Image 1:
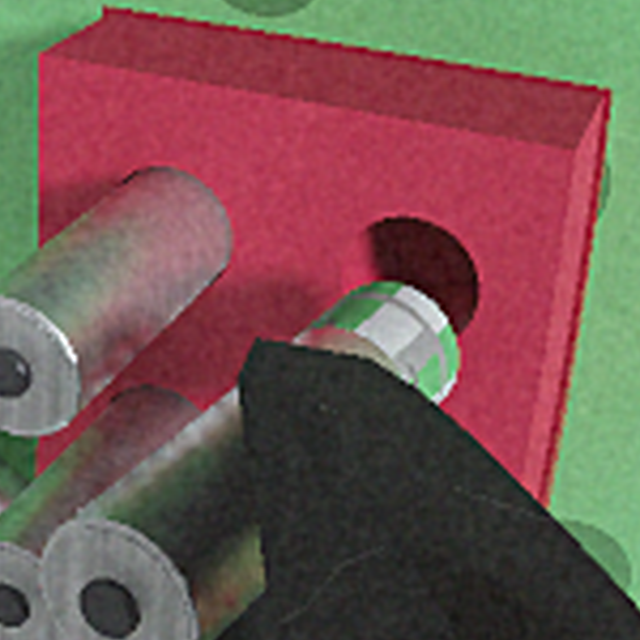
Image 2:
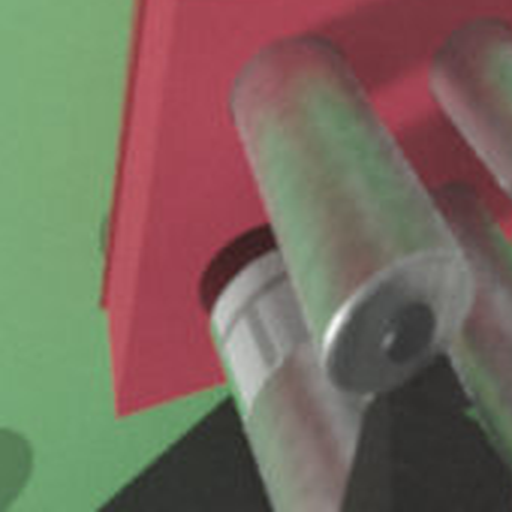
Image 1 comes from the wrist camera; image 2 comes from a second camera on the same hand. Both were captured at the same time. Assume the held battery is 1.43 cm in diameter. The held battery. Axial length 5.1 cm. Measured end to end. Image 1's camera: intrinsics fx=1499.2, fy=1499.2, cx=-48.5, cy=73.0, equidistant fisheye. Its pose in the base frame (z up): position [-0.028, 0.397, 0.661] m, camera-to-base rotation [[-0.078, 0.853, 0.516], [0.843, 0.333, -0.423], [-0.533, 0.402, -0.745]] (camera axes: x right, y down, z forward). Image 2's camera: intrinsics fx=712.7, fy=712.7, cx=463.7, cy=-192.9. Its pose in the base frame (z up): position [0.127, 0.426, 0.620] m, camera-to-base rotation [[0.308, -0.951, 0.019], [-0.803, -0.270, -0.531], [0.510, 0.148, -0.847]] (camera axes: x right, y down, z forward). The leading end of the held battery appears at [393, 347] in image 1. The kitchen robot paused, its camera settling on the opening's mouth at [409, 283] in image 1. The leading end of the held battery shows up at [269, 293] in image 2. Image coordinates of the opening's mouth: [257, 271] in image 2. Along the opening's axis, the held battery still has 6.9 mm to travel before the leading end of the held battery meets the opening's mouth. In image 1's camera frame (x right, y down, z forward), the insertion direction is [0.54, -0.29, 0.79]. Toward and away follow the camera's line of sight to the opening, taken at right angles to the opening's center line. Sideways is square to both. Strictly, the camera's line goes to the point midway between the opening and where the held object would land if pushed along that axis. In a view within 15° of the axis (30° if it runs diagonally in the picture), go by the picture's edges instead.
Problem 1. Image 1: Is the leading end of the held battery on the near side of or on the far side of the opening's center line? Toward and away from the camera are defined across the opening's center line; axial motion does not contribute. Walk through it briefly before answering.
Image 1: leading end at [393, 347], opening at [409, 283]
Image 2: leading end at [269, 293], opening at [257, 271]
Let g be the gap along the axis, d the offset away from image 1's camera, and s the offset to the right in image 1
s ≈ 2.3 mm
In image 1 it looks 6.0 mm out along the axis: 0.5 g + 0.87 d - 0.01 s = 6.0
In image 2 it looks 2.8 mm out along the axis: 0.76 g - 0.46 d - 0.46 s = 2.8
Solving: g = 6.9 mm, d = 3.0 mm
Final answer: Far side
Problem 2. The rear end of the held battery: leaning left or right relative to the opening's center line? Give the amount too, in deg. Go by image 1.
Left, 7 degrees
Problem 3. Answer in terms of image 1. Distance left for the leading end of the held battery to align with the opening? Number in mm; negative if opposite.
2.3
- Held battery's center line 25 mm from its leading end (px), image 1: [275, 459]
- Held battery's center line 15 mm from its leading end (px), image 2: [321, 409]
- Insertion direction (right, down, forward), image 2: [-0.49, -0.27, 0.83]
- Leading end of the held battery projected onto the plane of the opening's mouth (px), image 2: [255, 249]
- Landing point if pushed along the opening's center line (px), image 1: [413, 317]
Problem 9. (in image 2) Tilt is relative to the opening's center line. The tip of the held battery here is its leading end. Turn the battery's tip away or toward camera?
away
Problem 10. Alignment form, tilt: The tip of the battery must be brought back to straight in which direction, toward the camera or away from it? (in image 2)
The tip must be brought back 4° away from the camera.
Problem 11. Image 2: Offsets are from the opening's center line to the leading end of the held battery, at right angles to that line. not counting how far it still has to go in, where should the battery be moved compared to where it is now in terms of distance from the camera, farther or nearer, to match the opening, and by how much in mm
farther, 3.8 mm
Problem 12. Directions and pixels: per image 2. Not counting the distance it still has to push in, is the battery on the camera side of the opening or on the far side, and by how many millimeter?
On the camera side, 3.8 mm.
